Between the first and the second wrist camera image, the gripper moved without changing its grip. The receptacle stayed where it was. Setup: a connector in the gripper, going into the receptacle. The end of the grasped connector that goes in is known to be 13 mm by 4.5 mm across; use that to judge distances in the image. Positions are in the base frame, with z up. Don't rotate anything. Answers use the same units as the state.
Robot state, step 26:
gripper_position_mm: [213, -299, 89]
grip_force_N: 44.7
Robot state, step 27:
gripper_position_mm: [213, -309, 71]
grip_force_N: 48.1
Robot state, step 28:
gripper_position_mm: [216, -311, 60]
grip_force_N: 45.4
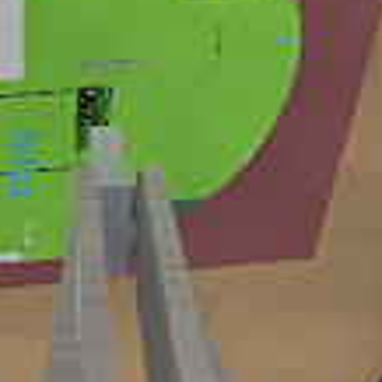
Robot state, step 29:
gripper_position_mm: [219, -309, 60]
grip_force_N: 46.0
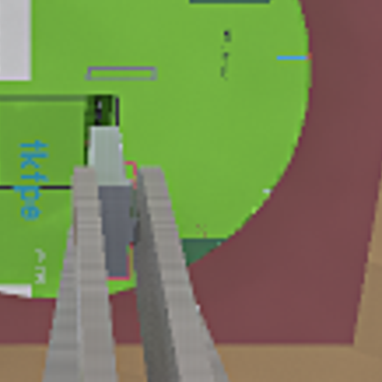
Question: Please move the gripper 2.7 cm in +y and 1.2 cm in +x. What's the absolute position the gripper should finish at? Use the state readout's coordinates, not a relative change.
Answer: [231, -282, 60]
